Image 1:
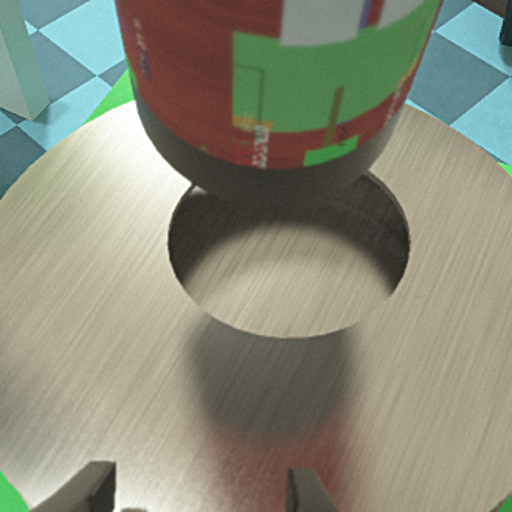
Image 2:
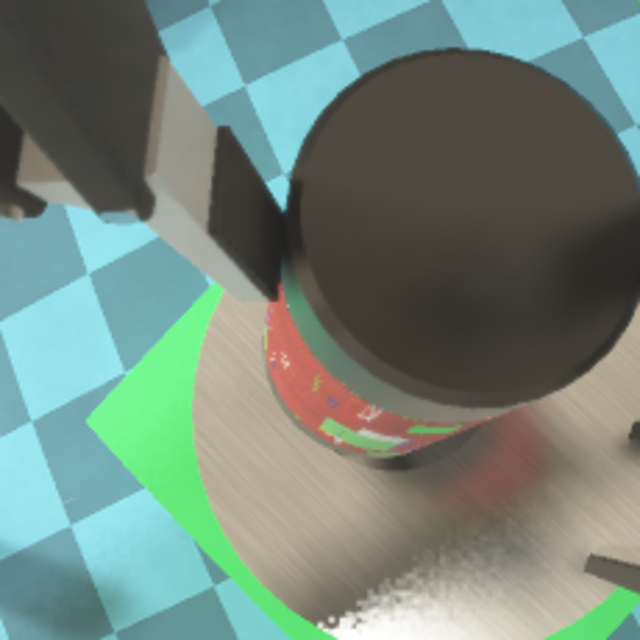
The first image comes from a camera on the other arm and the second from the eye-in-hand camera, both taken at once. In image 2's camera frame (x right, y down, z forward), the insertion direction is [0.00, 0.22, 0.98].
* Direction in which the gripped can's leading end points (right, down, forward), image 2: [-0.27, 0.18, 0.95]
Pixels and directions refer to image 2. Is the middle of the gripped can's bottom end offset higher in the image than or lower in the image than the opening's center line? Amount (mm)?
5 mm lower
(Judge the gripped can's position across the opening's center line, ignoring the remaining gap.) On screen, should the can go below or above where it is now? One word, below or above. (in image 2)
above
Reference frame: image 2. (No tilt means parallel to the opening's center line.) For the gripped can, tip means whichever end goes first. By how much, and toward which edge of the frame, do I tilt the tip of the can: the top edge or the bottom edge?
2° toward the bottom edge
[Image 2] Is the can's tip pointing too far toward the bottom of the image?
No
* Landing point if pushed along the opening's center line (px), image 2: [393, 382]
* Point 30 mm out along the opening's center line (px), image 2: [382, 344]
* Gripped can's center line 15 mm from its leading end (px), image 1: [271, 42]
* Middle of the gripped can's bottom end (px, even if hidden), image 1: [267, 88]
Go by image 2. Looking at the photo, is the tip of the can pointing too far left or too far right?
It's pointing too far left.
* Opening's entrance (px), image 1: [289, 234]
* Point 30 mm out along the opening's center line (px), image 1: [291, 152]
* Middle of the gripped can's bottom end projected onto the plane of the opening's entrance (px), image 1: [269, 239]
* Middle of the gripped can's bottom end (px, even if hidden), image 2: [371, 349]
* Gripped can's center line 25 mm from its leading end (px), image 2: [385, 331]
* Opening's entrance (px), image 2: [395, 365]
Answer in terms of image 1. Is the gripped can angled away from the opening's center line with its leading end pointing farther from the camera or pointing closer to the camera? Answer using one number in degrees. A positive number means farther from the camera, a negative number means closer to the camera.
15
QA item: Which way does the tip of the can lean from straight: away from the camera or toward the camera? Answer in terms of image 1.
The tip leans 15° away from the camera.
